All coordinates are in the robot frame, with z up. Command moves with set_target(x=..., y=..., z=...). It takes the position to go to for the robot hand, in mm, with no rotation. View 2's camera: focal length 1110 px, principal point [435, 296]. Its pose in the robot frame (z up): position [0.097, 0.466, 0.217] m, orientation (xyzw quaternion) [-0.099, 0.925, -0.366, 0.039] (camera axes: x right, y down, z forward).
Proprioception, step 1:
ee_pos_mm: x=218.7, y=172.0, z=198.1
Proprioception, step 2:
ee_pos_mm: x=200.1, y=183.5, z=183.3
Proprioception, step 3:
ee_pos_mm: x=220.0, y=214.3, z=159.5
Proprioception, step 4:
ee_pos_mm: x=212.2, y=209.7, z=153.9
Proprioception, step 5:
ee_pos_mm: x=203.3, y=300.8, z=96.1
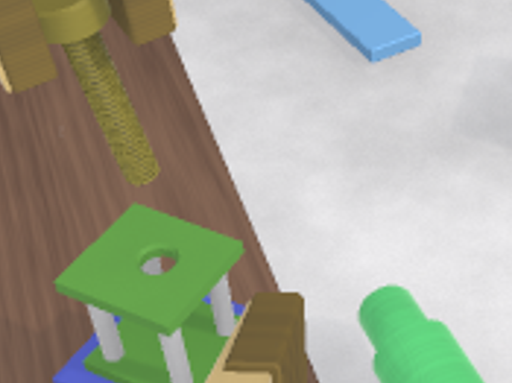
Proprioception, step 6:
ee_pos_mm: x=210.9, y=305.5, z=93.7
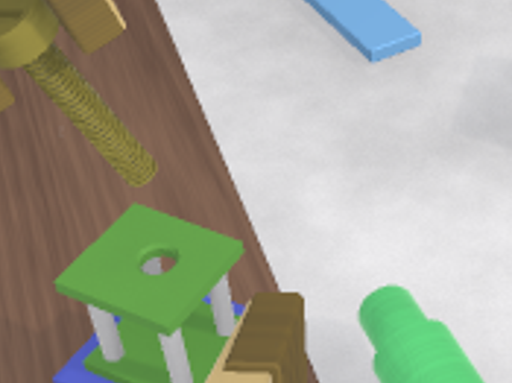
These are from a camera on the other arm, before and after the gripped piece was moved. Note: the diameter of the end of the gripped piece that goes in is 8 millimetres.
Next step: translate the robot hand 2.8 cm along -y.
set_target(x=210.9, y=277.5, z=93.7)

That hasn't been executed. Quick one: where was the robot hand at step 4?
x=212.2, y=209.7, z=153.9
